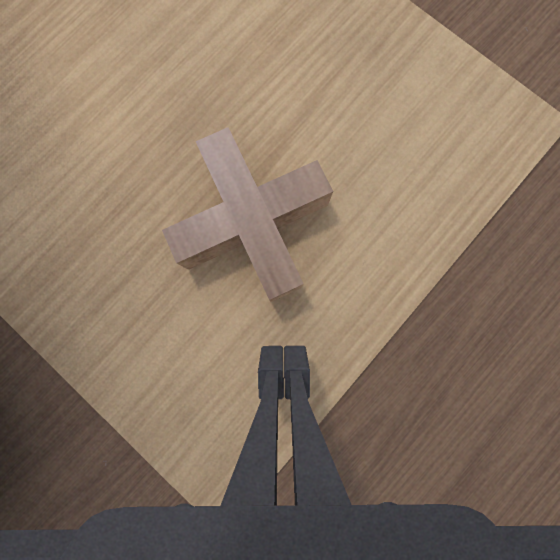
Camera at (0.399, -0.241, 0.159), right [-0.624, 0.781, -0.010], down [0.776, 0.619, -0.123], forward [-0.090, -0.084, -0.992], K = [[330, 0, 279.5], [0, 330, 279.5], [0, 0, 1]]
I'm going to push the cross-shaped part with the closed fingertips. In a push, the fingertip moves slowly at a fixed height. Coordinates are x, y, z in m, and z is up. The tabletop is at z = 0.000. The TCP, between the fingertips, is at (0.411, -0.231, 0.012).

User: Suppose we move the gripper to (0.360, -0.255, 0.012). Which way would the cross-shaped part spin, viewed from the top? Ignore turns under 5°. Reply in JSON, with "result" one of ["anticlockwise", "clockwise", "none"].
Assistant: {"result": "anticlockwise"}

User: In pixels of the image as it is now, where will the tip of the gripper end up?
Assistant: (312, 235)

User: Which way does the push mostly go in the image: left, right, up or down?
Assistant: up
